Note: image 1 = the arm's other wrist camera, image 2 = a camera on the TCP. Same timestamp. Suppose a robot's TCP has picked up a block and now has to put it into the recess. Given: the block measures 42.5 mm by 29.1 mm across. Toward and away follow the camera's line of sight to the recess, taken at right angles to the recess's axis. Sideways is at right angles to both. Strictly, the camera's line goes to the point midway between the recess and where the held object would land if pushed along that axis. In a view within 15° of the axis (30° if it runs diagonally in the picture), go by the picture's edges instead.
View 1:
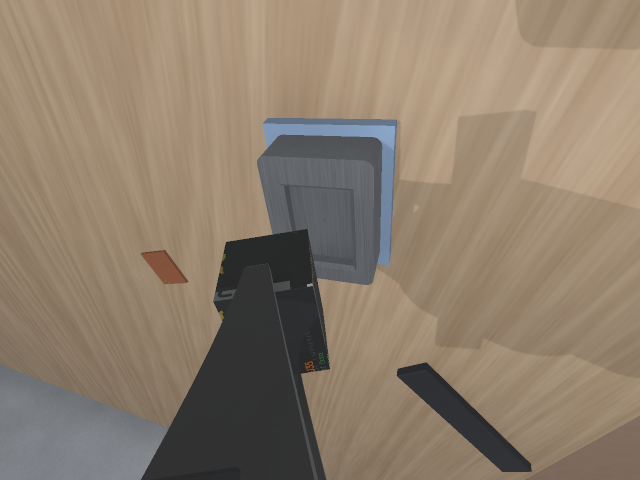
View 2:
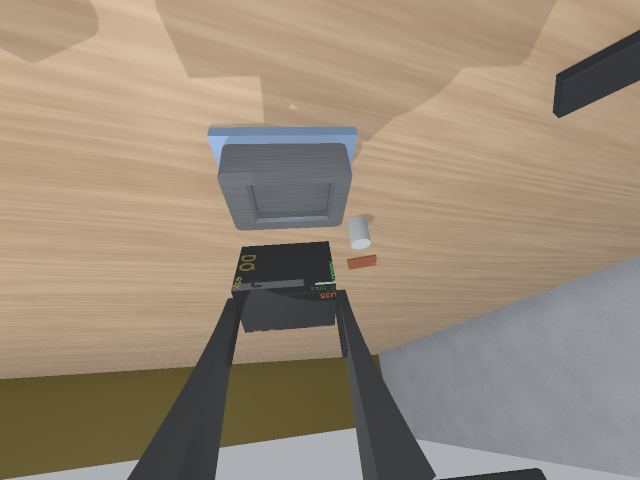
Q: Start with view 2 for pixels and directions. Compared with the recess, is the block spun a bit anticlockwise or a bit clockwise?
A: anticlockwise
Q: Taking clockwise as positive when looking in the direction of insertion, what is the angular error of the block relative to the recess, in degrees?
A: -3°
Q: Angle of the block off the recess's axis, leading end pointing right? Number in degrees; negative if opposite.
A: +2
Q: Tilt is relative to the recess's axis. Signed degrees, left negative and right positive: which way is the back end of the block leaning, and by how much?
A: -2°
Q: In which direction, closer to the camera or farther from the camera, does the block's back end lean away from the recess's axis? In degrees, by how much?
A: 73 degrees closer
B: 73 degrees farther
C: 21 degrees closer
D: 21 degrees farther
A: C
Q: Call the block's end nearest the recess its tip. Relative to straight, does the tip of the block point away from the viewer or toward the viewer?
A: away
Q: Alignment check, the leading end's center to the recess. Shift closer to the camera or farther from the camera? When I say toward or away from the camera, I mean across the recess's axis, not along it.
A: closer
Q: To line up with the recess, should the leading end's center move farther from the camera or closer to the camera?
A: closer
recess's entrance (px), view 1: [319, 230]
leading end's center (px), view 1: [278, 278]
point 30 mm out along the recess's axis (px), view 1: [298, 275]
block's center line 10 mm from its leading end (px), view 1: [278, 297]
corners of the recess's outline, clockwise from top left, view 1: [282, 188], [349, 192], [352, 268], [295, 261]
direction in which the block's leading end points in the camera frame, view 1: [-0.08, -0.60, 0.79]
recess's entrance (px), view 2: [292, 204]
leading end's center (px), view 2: [288, 265]
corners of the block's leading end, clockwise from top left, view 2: [242, 246], [328, 240], [328, 281], [252, 287]
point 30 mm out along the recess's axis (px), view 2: [294, 249]
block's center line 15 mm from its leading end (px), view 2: [288, 286]
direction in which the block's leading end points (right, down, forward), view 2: [-0.08, -0.60, 0.79]
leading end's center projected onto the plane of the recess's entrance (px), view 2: [286, 210]
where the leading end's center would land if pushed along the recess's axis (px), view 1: [307, 223]
